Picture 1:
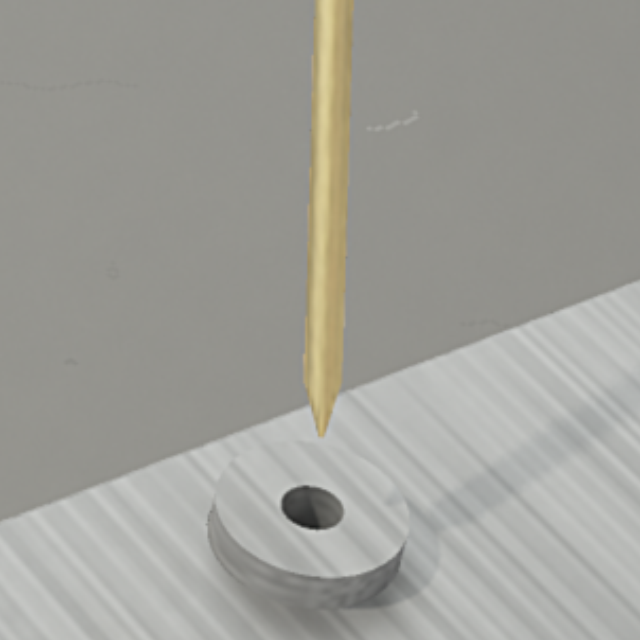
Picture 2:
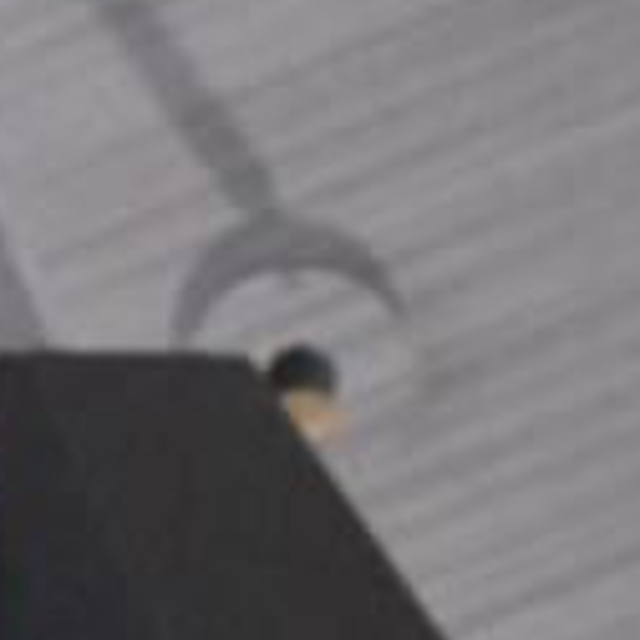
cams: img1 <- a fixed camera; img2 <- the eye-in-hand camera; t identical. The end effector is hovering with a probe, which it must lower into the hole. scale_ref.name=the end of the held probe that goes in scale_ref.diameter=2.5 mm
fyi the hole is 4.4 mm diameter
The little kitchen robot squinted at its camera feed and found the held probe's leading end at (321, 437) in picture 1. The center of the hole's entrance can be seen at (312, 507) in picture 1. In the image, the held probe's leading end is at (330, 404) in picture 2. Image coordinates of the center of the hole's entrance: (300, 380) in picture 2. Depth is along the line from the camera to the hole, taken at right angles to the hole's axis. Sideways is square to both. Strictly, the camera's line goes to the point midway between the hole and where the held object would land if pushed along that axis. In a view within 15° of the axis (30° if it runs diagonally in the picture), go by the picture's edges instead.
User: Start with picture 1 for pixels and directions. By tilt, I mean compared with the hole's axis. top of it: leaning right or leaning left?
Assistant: left

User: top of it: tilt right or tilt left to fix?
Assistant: right

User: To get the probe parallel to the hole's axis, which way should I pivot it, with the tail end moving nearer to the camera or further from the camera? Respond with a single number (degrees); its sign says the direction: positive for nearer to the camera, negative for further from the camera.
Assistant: 32.6

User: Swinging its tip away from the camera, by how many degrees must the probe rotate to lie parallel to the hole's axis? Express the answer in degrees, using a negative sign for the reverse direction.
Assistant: 32.6

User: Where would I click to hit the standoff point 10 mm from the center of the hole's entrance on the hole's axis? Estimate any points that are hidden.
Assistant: (339, 400)

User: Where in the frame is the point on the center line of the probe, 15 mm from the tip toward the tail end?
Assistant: (327, 215)

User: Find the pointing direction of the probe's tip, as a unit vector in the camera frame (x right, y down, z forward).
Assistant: [0.00, 0.98, 0.18]

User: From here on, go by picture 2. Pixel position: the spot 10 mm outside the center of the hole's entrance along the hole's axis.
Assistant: (357, 406)

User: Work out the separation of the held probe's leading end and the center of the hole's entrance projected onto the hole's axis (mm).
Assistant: 6.4

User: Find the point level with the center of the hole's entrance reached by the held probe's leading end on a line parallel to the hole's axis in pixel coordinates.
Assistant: (295, 388)

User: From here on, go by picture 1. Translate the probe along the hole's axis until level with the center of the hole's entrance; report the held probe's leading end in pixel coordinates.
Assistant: (304, 504)

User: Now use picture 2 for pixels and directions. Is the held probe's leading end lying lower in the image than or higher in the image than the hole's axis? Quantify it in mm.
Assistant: 0.6 mm lower

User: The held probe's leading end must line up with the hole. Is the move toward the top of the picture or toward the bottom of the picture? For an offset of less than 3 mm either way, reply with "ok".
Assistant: ok
